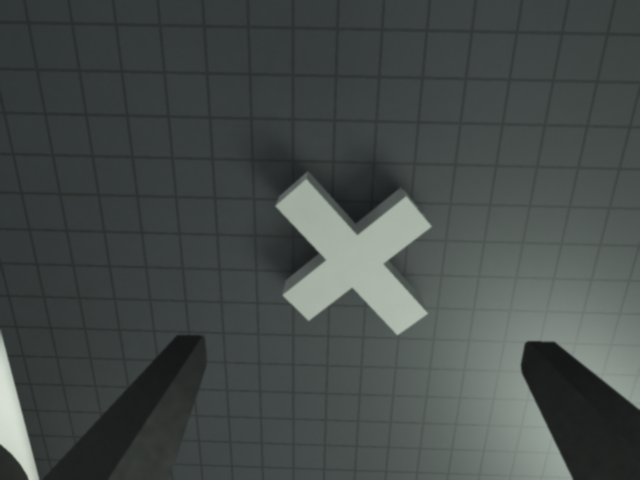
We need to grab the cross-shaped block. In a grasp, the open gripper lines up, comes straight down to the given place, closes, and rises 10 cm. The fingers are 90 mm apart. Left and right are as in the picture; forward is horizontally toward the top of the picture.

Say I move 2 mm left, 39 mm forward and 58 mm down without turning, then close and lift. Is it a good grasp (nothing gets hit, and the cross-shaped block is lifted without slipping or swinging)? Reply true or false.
false
